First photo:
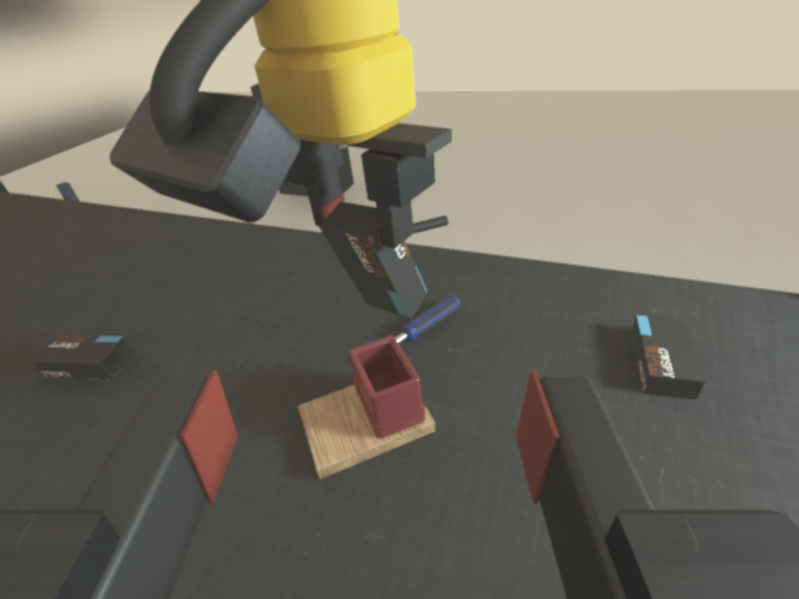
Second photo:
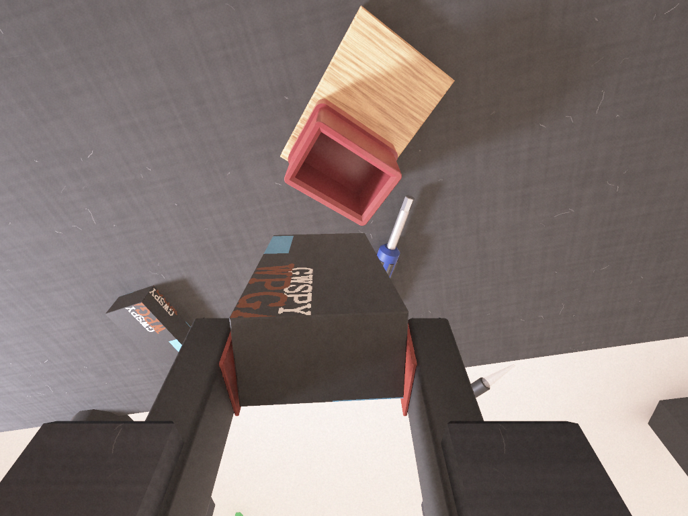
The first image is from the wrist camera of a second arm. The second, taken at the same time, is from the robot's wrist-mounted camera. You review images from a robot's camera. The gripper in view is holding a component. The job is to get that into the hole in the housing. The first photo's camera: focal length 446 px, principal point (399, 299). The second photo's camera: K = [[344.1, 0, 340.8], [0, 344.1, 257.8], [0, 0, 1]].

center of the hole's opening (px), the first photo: (382, 363)
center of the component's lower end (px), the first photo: (396, 299)
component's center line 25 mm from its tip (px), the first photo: (383, 274)
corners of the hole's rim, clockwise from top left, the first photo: (355, 351), (389, 340), (411, 376), (374, 390)
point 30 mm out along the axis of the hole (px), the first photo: (377, 333)
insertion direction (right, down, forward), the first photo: [0.10, 0.79, 0.61]
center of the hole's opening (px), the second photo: (342, 178)
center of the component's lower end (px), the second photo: (320, 259)
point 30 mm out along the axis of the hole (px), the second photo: (343, 203)
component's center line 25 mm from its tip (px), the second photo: (320, 281)
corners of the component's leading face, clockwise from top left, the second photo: (273, 234), (364, 232), (363, 282), (277, 285)
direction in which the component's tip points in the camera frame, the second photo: [-0.06, -0.30, 0.95]
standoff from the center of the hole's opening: 0.0533 m
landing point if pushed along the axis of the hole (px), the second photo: (325, 202)
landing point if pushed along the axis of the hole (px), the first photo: (404, 356)

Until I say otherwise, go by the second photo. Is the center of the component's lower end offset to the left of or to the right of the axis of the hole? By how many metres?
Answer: left, 0.0088 m

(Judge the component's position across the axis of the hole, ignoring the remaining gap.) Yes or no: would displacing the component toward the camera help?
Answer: Yes

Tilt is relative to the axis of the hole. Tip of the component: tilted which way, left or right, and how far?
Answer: 3° to the left

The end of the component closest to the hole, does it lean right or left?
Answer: It leans left.

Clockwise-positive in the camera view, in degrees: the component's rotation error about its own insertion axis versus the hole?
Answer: -32°

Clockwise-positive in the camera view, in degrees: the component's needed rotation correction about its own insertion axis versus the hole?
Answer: 32°

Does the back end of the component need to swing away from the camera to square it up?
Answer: Yes

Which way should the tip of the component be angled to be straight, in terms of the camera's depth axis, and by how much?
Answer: Toward the camera, 18°

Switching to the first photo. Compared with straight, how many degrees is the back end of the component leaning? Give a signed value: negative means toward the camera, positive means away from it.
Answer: -11°

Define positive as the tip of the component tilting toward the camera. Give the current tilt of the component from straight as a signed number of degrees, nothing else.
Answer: -11
